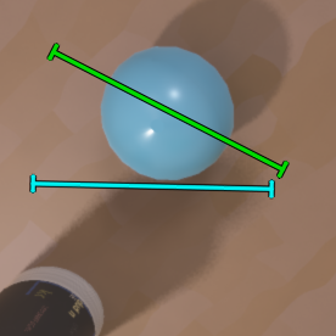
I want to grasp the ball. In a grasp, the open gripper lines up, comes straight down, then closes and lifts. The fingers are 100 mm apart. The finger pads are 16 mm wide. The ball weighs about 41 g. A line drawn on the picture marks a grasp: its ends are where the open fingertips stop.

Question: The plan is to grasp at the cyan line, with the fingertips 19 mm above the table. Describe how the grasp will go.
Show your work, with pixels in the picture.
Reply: Open fingertips: [33, 183] and [271, 188]
Way in: clear.
The fingers overlap it by 17 mm from their tips.
They only catch its edge, so the first finger pushes it aside.
Answer: A finger catches its edge, and pushes it aside.
